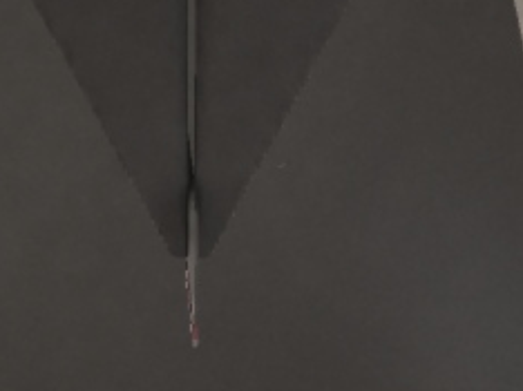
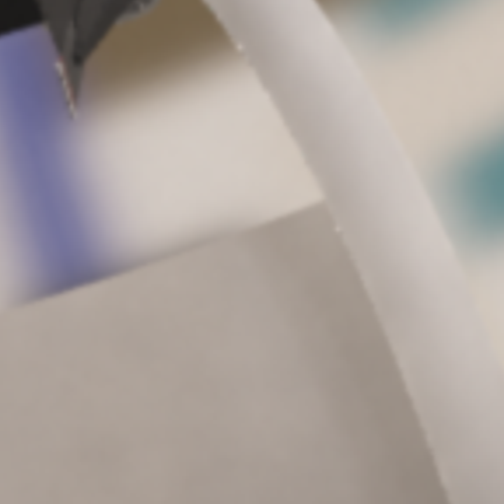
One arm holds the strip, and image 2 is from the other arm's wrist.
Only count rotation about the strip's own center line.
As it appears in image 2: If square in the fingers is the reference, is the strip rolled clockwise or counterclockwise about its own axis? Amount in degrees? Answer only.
5° clockwise
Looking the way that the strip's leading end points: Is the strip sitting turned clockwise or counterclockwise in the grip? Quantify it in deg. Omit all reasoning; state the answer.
5° counterclockwise
